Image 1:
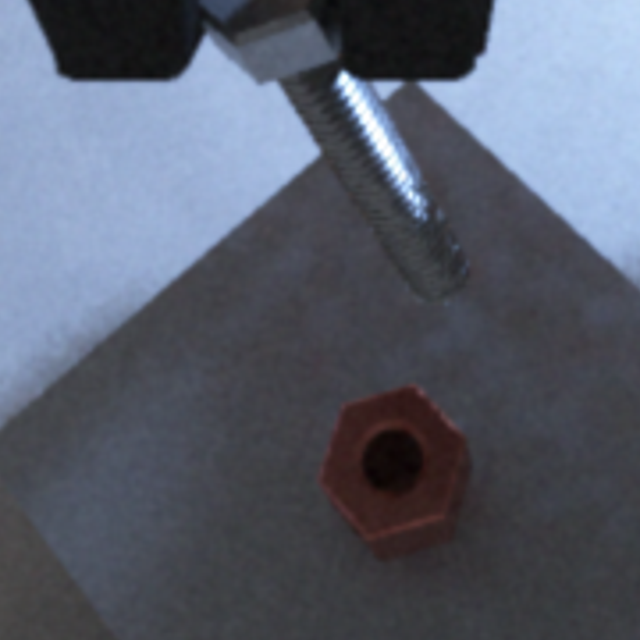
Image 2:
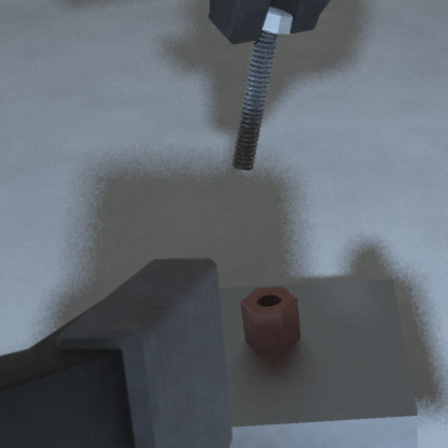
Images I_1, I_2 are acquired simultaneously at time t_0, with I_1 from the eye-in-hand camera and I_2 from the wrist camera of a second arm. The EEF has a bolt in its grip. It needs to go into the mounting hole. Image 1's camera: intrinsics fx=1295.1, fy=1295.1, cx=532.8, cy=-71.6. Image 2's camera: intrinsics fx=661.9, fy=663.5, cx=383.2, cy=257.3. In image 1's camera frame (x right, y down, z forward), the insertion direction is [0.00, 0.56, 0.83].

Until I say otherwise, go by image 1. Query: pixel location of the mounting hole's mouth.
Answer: (392, 458)
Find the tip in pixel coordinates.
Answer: (439, 277)
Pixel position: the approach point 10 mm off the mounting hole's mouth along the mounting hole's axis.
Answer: (382, 433)
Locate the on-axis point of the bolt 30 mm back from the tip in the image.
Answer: (296, 31)
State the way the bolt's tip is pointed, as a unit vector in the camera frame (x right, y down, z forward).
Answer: [0.23, 0.67, 0.71]
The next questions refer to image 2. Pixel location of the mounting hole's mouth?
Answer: (268, 299)
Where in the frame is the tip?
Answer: (242, 168)
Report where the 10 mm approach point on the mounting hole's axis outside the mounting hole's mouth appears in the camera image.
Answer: (265, 265)
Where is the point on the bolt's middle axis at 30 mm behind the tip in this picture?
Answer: (267, 32)
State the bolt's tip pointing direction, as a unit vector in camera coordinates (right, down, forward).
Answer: [-0.26, 0.88, 0.39]
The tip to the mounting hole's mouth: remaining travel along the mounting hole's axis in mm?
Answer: 40 mm
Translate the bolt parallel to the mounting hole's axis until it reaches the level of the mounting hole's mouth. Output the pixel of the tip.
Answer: (259, 315)
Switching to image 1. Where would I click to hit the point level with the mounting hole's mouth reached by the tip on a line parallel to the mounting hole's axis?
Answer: (462, 413)
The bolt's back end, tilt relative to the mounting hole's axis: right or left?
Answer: Left
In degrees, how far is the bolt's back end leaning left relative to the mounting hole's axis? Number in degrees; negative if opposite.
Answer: 13.3
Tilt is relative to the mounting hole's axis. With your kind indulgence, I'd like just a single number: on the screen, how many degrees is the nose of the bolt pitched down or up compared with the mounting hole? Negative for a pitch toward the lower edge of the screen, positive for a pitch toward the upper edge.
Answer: -8.8°
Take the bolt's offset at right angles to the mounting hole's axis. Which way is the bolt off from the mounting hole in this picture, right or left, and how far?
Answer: Right, 7 mm
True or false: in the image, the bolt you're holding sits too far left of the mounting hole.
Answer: False
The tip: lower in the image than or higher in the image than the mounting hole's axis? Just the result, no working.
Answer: Higher
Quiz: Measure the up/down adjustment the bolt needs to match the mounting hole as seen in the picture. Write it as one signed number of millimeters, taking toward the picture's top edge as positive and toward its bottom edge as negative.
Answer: -4 mm
